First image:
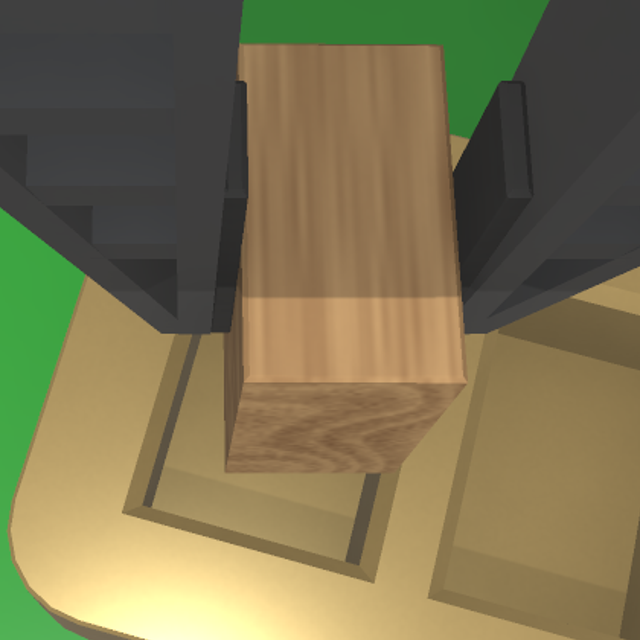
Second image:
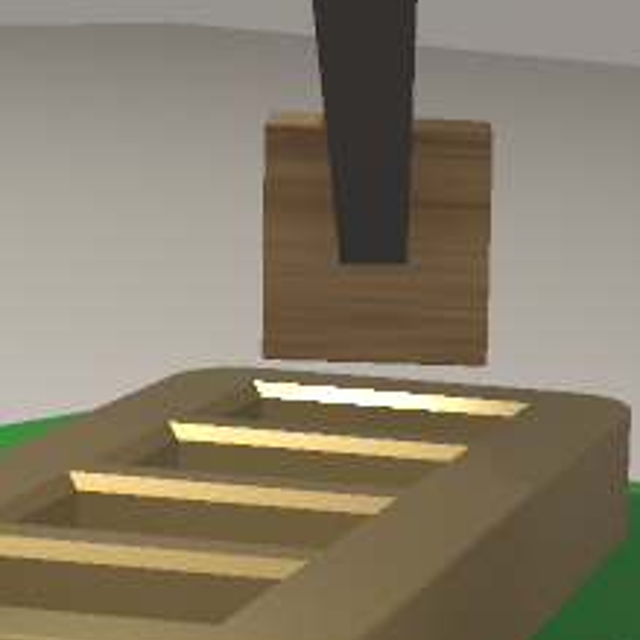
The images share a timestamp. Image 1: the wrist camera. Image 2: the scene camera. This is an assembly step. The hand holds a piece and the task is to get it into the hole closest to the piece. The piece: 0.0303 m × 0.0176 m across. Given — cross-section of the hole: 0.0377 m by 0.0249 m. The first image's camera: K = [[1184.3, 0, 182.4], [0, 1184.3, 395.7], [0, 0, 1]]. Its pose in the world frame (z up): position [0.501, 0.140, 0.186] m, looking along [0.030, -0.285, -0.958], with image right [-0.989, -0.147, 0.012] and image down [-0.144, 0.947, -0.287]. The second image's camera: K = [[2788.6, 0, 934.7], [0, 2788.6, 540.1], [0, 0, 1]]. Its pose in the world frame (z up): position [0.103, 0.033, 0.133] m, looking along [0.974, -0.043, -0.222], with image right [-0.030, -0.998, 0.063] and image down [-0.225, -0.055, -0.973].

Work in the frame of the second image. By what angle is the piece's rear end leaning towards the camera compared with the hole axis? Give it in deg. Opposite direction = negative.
0
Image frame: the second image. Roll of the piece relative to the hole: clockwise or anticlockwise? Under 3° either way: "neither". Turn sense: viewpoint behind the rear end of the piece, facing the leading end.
Anticlockwise
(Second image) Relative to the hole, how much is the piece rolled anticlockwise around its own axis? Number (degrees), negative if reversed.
16
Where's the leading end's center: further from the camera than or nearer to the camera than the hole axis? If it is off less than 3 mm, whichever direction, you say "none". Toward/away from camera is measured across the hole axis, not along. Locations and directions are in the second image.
none
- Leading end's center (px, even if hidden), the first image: (304, 336)
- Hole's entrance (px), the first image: (292, 374)
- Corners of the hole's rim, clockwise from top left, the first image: (229, 202), (434, 255), (361, 563), (141, 502)
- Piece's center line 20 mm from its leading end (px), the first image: (329, 263)
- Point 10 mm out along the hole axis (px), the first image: (302, 345)
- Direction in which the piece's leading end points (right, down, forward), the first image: [-0.01, 0.29, 0.96]
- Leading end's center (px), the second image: (376, 353)
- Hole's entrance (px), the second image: (362, 408)
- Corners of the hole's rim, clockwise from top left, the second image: (202, 413), (261, 384), (514, 404), (470, 435)
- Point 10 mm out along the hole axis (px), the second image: (364, 338)
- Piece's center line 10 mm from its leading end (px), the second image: (377, 282)
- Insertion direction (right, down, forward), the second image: [-0.06, 0.97, 0.22]
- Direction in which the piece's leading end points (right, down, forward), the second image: [-0.06, 0.97, 0.22]
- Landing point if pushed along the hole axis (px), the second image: (375, 409)
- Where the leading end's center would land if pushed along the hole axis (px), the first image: (296, 360)
